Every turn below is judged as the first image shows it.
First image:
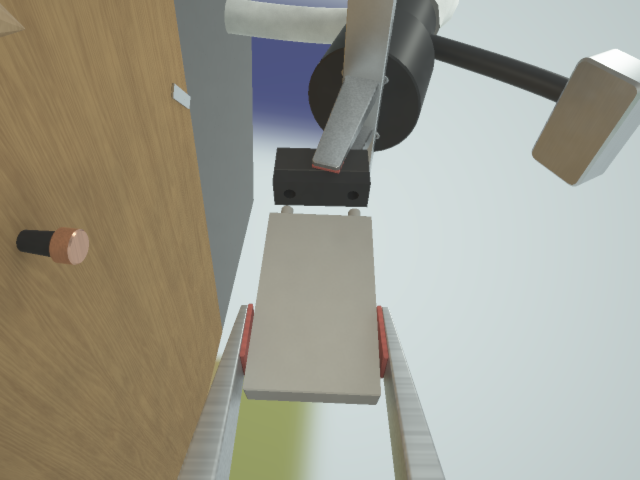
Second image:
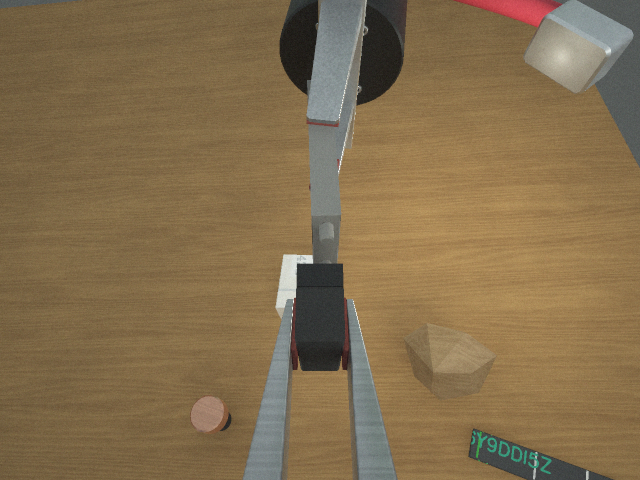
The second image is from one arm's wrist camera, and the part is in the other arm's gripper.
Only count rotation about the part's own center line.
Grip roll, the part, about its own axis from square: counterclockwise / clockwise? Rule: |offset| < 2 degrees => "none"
none
